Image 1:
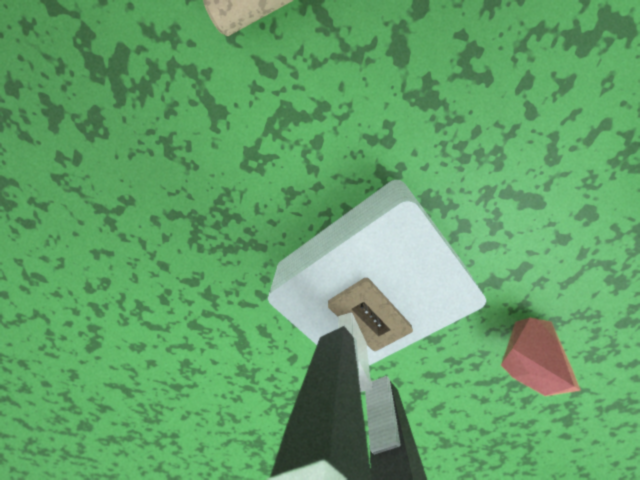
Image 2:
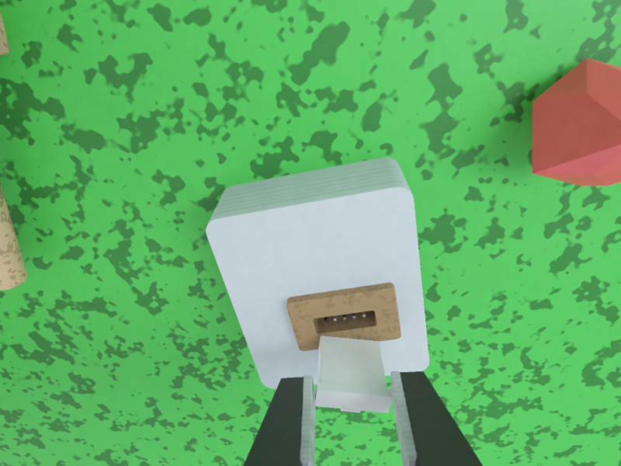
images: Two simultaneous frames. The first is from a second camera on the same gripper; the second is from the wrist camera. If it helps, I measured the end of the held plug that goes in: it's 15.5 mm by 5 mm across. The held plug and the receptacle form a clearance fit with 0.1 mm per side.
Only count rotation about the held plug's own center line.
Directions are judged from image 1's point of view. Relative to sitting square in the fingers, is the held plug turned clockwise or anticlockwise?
Clockwise
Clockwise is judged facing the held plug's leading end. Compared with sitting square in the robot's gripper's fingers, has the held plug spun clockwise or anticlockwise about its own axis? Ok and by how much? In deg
Anticlockwise, 12°
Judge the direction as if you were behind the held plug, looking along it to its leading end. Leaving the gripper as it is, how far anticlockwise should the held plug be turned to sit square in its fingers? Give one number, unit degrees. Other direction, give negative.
12
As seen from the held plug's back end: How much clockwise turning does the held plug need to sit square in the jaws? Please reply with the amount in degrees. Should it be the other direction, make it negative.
-12
